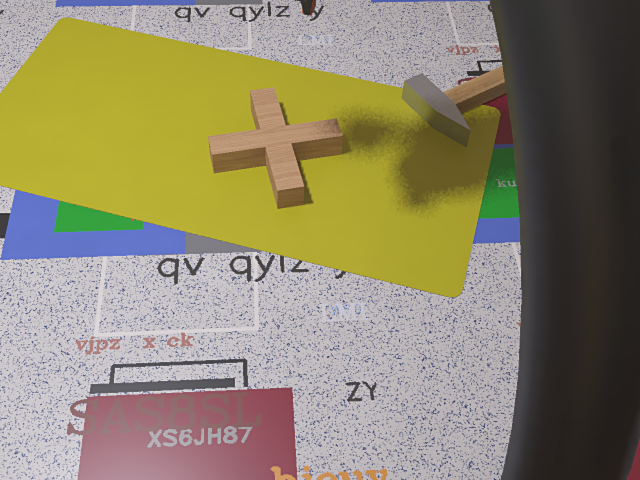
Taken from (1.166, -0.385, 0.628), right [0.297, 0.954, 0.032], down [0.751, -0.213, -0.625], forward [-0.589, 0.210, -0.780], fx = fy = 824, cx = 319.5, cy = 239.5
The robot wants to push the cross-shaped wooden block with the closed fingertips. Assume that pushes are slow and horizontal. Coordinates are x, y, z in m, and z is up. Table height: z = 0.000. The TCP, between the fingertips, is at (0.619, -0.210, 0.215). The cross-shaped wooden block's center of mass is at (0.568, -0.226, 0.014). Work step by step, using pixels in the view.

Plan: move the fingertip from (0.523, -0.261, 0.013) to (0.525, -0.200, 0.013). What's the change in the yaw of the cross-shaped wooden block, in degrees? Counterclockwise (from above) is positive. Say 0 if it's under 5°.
Center of mass: (275, 145)
Path: (233, 122) to (288, 113)
Looking along the push, its line passes 0.044 m left of the center of mass.
Pushing on the left turns it clockwise.
Answer: -29
